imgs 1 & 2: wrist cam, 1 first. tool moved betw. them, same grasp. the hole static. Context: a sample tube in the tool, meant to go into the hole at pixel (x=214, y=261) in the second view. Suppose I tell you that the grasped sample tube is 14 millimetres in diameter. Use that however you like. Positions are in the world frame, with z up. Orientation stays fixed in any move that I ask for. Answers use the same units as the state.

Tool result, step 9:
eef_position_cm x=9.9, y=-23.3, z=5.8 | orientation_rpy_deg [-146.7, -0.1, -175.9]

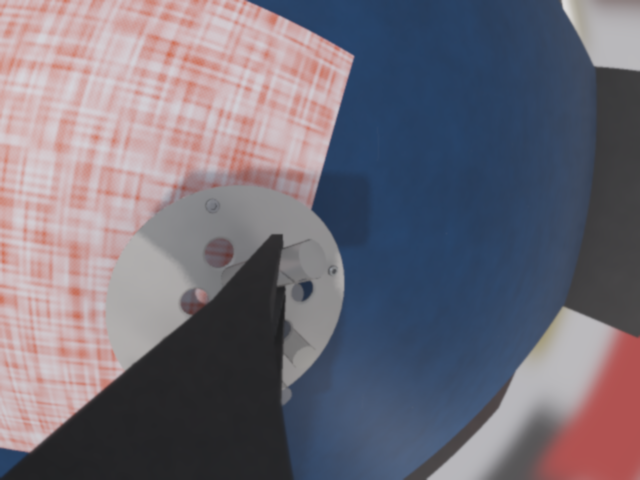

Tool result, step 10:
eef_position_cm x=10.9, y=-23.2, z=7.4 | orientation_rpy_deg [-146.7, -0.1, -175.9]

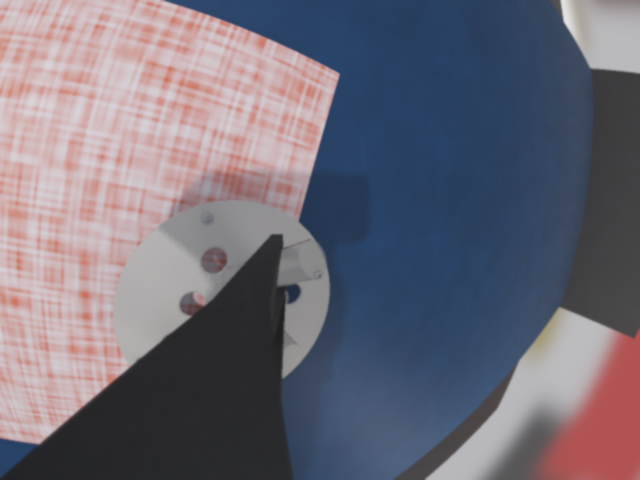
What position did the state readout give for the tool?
x=10.9, y=-23.2, z=7.4
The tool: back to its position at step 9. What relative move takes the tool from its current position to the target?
x=-1.0, y=-0.1, z=-1.6
